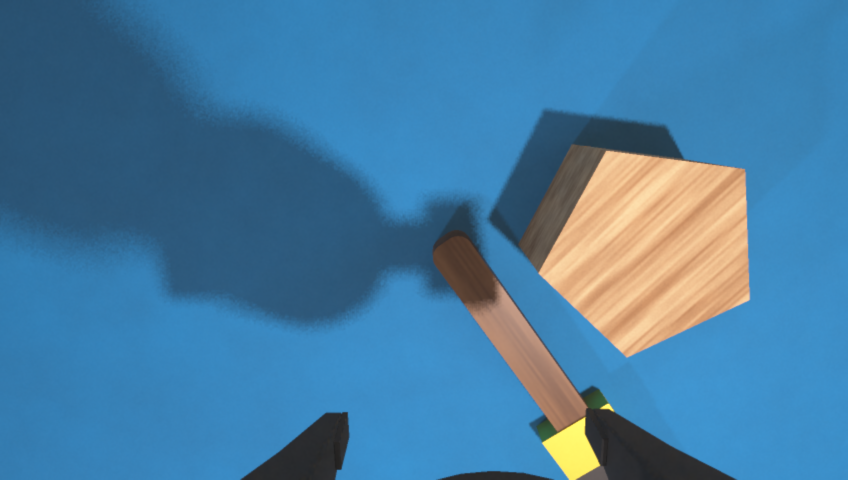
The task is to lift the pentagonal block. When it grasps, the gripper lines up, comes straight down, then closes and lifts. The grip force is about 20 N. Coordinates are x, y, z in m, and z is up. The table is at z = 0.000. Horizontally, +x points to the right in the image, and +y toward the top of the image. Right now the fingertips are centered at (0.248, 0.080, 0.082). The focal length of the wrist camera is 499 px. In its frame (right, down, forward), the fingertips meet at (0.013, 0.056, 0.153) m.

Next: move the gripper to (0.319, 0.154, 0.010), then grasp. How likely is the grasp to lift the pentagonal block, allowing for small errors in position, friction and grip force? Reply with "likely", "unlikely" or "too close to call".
likely

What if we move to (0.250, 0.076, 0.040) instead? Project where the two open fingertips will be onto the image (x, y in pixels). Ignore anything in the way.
(369, 366) and (554, 363)

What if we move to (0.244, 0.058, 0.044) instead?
(355, 415) and (539, 412)

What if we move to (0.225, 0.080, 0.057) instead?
(293, 380) and (495, 377)

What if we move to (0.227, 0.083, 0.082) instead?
(279, 414) and (515, 410)

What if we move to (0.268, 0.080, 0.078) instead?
(414, 416) and (644, 412)

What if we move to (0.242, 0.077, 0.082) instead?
(329, 430) and (564, 427)
